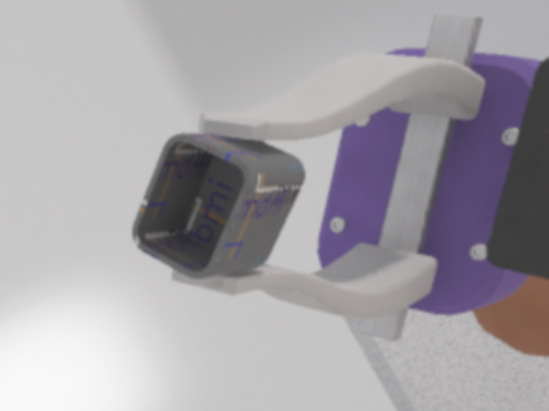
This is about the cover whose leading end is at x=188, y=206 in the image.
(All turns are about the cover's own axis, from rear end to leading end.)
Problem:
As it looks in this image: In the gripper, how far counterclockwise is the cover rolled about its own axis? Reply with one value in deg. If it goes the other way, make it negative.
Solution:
-14
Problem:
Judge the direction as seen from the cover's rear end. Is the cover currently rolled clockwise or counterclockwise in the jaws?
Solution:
counterclockwise
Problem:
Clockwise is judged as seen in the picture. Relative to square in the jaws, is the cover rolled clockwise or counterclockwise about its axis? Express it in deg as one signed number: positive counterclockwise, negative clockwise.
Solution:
-14
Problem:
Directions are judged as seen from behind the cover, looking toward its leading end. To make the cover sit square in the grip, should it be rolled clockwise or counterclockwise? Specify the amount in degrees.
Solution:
clockwise, 14 deg
